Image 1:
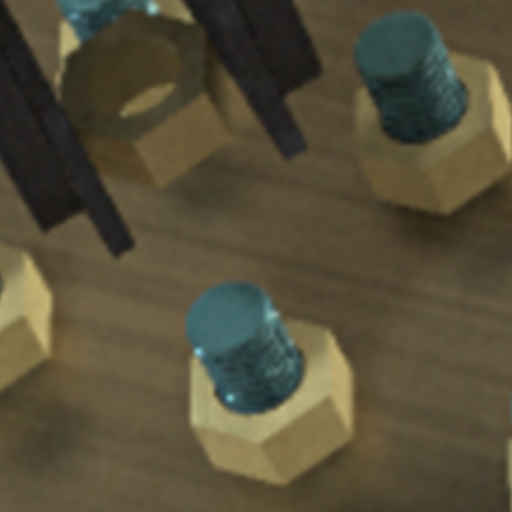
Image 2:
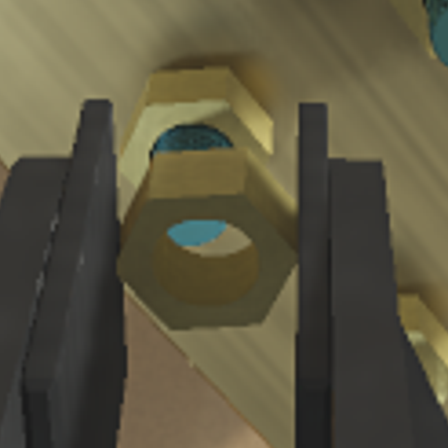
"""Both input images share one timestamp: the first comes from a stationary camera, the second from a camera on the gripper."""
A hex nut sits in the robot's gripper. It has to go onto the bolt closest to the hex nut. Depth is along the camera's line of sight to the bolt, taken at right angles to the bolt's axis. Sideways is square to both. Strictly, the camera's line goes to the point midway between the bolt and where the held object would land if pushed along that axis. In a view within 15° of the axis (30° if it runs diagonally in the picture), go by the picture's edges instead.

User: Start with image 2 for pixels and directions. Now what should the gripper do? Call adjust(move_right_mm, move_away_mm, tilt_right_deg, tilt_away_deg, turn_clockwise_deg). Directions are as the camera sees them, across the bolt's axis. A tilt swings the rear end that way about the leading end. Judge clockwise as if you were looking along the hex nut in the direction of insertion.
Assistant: adjust(-1.6, 7.2, 1, -2, 0)
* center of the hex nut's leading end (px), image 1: (161, 124)
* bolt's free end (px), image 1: (226, 314)
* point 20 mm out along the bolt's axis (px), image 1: (119, 114)
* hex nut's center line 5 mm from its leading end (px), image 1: (133, 75)
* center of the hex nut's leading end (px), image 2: (212, 213)
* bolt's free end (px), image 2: (188, 212)
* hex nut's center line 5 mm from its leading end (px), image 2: (206, 262)
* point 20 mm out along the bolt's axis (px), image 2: (166, 401)
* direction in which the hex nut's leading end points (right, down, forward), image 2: [-0.02, -0.56, 0.83]
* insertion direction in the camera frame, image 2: [-0.05, -0.53, 0.85]
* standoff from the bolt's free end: 10.7 mm
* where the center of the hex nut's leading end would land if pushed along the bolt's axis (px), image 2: (220, 124)
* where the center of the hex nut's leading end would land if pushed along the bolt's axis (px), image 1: (216, 229)

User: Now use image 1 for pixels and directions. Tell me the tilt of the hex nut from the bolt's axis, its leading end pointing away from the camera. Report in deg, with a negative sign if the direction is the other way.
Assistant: 2

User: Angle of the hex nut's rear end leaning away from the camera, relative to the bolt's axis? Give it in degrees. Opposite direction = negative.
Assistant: -2

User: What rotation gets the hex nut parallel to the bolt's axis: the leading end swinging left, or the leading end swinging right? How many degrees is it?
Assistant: left, 1 deg
